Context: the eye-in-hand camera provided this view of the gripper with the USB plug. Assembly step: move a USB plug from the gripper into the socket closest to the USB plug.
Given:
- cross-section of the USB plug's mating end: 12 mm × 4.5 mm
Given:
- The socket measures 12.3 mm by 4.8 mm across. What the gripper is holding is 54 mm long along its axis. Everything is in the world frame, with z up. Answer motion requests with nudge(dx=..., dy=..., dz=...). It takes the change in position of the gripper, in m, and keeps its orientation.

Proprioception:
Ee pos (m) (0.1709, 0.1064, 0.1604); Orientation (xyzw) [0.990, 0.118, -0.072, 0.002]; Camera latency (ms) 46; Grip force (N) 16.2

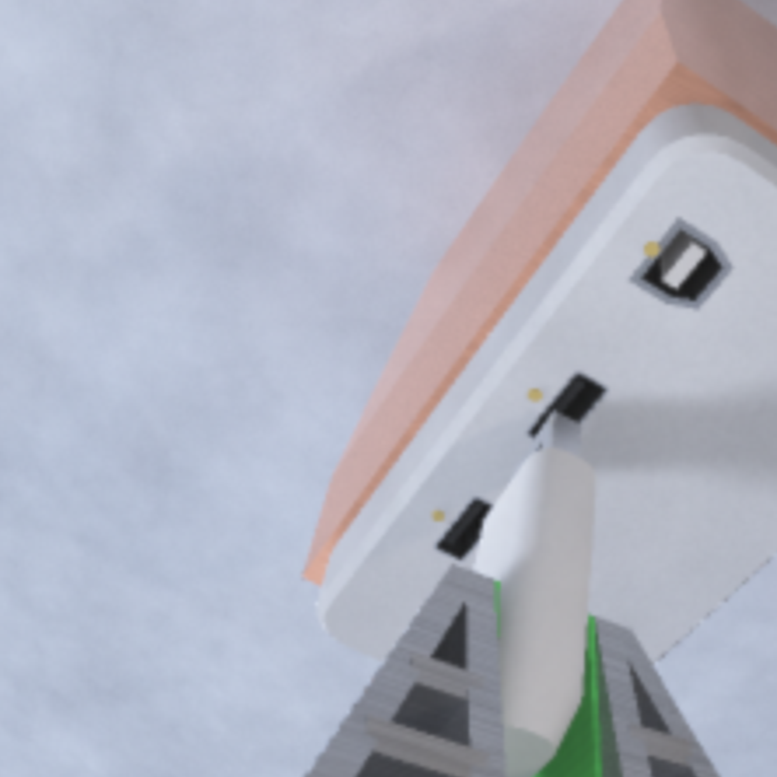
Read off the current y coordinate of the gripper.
0.1064
